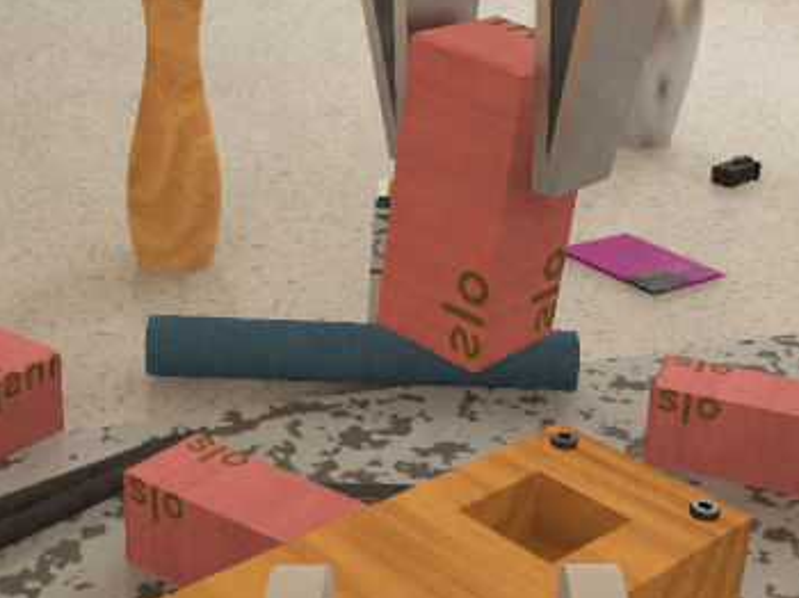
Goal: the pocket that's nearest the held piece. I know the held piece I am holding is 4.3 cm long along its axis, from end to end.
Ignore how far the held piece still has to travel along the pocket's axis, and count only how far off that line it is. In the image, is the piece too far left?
Yes
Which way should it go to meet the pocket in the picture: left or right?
Right
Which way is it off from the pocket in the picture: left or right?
Left
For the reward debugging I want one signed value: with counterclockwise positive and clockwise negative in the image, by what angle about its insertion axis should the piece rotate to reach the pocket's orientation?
-7°
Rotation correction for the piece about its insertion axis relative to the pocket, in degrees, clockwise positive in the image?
+7
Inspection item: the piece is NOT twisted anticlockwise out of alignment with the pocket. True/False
False
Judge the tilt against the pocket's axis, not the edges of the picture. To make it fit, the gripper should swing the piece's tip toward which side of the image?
Right
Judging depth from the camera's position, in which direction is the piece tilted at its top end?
Toward the camera's position
